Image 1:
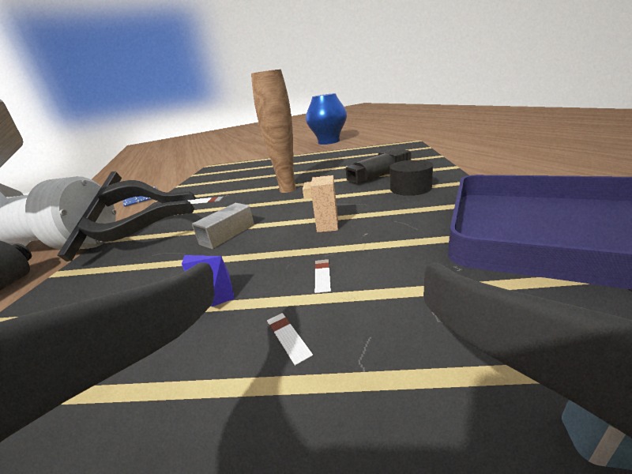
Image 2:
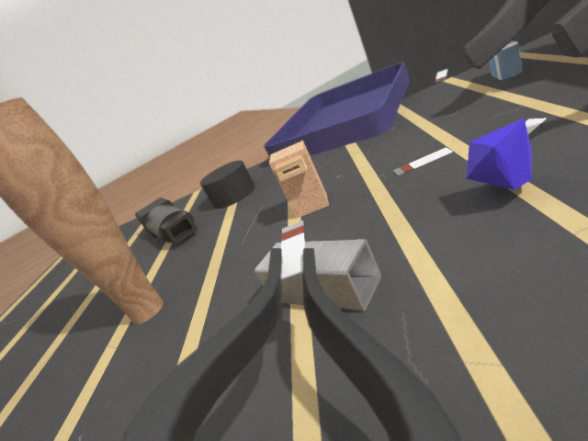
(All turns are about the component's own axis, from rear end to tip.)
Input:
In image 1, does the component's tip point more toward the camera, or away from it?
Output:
toward
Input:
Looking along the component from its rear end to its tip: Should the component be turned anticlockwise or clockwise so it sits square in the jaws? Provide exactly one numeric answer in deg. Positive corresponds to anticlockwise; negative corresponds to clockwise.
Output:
-24.1
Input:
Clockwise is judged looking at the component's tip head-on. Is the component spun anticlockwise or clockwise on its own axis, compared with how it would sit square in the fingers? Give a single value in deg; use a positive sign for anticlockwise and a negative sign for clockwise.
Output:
-24.1
